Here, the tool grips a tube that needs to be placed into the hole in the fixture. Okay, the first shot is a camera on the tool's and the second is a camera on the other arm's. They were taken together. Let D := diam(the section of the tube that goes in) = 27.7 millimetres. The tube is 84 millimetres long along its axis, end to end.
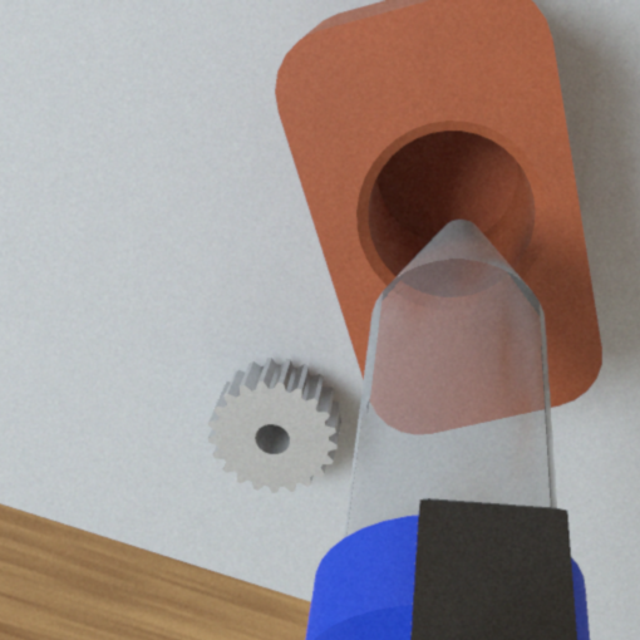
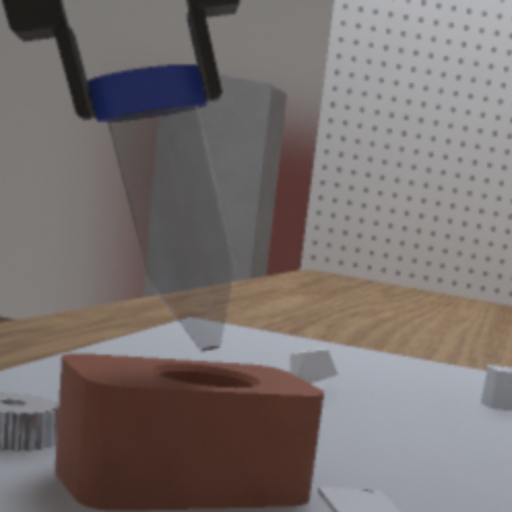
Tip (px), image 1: (460, 236)
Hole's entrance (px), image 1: (451, 220)
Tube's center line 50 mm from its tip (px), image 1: (454, 450)
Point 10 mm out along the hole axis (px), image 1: (453, 236)
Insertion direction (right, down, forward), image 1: [-0.01, -0.51, 0.86]
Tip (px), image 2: (210, 348)
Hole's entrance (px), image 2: (207, 375)
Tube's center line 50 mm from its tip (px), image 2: (172, 192)
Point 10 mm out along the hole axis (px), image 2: (210, 345)
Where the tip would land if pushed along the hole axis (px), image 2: (207, 376)
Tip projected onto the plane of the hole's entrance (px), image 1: (459, 221)

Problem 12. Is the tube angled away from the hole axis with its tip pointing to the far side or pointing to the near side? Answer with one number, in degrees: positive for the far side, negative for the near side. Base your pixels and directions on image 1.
-19

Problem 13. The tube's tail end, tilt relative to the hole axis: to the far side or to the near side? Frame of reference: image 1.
Far side

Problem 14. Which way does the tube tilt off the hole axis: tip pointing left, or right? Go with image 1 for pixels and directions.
Right

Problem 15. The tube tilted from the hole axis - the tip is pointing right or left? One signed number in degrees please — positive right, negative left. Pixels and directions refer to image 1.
5

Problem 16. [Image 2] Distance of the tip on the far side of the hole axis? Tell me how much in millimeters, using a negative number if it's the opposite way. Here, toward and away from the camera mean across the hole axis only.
-1.4

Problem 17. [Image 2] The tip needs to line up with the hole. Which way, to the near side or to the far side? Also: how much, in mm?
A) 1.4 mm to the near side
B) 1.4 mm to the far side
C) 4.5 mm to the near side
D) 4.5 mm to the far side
B
